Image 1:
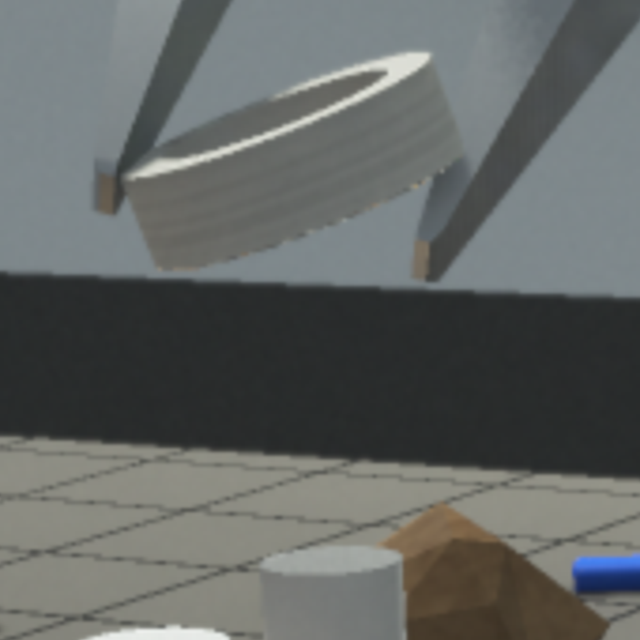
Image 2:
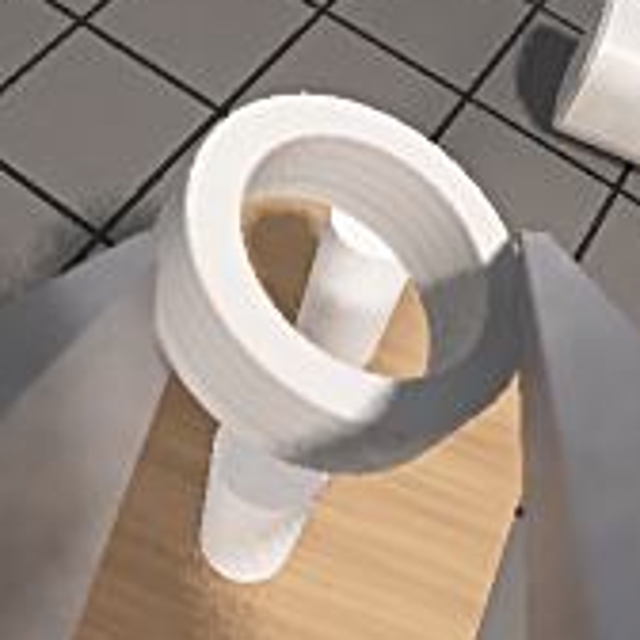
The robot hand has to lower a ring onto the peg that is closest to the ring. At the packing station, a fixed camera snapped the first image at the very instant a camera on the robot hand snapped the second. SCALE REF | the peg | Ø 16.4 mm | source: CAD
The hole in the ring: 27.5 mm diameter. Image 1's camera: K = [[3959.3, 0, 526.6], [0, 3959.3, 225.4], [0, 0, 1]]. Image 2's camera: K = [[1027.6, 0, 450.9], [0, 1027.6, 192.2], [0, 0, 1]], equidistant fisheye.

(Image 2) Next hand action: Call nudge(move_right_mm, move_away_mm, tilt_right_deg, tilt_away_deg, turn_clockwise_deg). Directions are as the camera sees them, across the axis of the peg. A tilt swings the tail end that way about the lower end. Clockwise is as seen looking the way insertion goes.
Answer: nudge(0.3, -1.4, -16, -9, 0)
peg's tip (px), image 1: [331, 560]
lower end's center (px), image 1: [311, 207]
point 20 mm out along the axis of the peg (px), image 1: [322, 388]
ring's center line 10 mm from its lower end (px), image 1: [279, 126]
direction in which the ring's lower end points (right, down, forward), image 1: [0.35, 0.92, 0.17]
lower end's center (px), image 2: [317, 306]
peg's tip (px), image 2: [272, 453]
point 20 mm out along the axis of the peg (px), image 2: [290, 397]
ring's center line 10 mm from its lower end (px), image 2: [363, 257]
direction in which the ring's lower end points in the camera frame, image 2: [-0.54, 0.55, 0.63]
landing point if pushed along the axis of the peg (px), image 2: [273, 443]
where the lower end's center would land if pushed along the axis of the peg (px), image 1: [329, 562]
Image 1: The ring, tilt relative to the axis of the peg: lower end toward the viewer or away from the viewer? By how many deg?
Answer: away, 2.5 deg
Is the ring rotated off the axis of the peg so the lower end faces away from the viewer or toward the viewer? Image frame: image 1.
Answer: away
